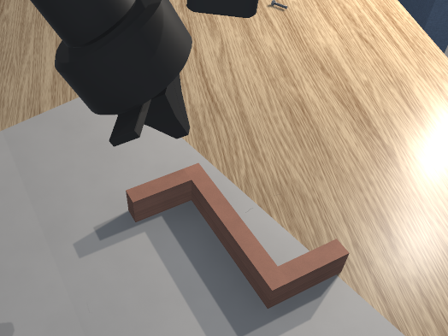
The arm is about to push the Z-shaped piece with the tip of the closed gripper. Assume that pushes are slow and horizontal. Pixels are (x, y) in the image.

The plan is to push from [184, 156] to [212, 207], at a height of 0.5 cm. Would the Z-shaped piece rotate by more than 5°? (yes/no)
no
